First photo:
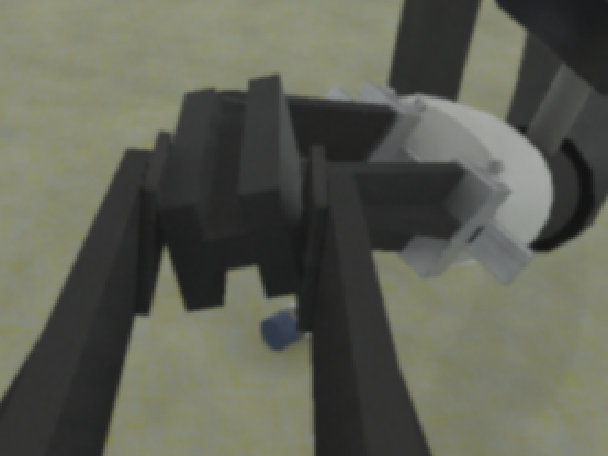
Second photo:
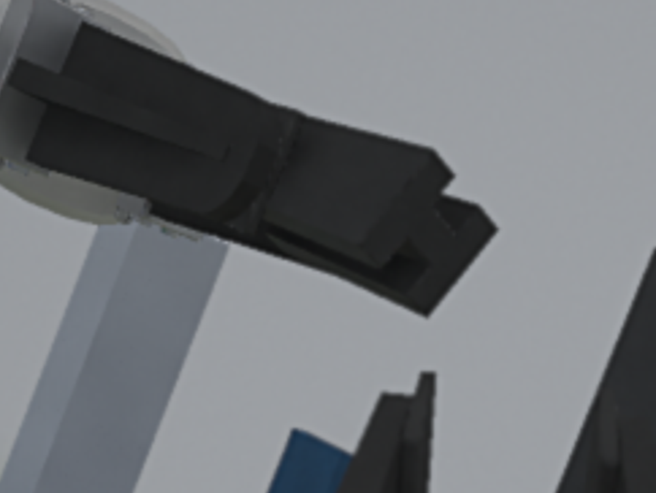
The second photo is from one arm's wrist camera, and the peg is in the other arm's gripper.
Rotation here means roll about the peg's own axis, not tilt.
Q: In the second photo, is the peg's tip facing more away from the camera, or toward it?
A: Toward
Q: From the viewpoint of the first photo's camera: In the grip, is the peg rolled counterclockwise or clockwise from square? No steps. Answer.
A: Counterclockwise
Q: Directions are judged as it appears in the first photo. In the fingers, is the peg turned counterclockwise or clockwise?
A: Counterclockwise
